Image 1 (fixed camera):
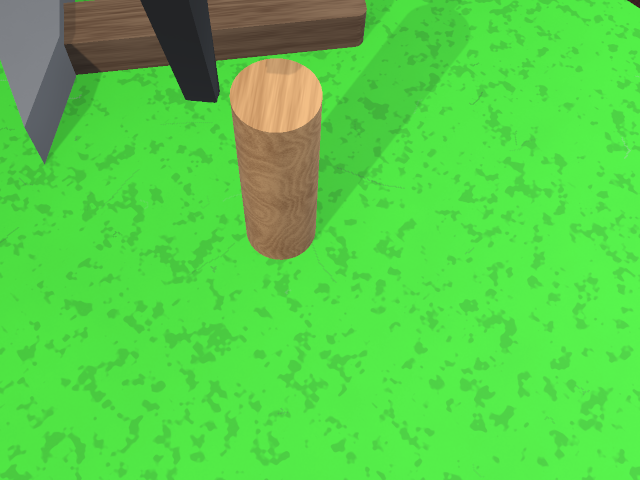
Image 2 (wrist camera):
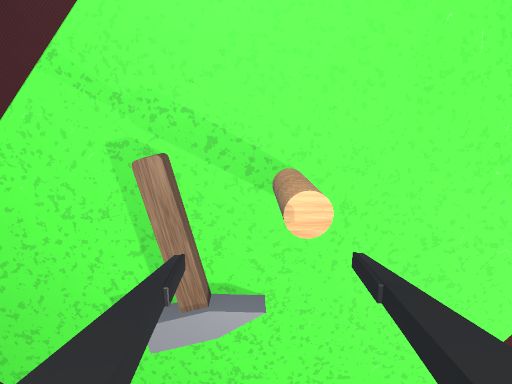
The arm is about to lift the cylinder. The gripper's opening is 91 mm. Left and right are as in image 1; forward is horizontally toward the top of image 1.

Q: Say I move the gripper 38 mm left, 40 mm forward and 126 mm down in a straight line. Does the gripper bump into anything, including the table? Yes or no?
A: Yes
